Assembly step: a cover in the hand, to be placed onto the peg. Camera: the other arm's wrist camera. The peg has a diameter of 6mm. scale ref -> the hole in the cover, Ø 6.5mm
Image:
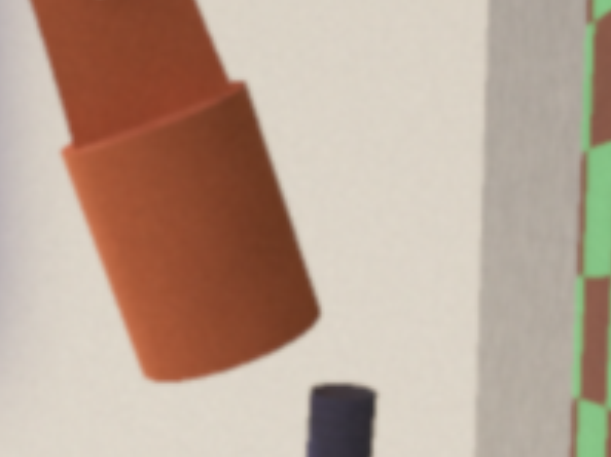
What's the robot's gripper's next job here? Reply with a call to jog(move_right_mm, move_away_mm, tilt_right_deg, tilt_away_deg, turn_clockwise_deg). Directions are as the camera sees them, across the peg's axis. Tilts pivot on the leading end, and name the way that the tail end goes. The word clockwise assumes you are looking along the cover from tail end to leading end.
jog(10.2, -2.7, 21, 3, 0)
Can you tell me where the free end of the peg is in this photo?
(343, 391)
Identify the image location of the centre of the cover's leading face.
(231, 344)
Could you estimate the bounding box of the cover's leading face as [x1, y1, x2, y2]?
[143, 306, 322, 384]
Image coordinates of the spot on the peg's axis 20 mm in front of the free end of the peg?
(359, 163)
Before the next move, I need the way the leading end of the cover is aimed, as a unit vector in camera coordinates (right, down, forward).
[0.35, 0.88, 0.32]
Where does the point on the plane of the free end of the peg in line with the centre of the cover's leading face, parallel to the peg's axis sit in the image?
(230, 378)
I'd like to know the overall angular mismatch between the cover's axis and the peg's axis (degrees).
21°
